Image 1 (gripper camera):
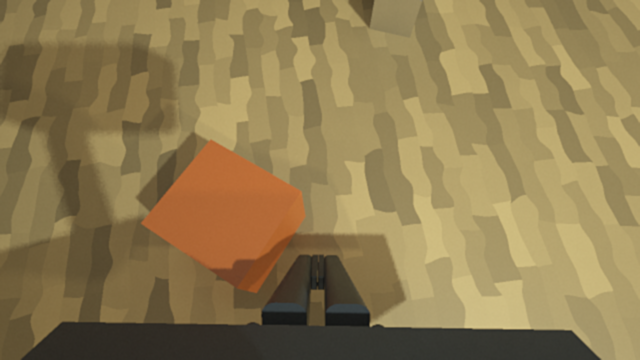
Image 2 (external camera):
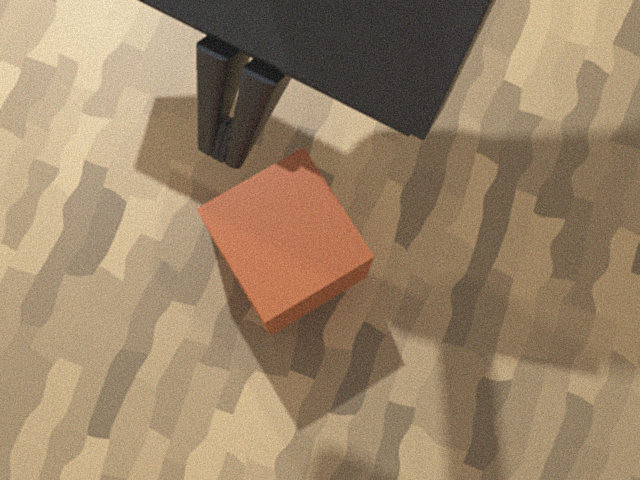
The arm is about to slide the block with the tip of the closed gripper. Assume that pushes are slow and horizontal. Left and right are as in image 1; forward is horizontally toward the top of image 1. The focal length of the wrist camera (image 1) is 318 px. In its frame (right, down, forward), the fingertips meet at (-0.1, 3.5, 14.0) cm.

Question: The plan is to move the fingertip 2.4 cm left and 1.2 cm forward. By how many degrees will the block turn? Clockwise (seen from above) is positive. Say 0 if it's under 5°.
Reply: 0

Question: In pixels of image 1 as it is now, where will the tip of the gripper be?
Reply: (265, 233)

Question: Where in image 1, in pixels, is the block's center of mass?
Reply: (234, 219)

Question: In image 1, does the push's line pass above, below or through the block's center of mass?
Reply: Through it
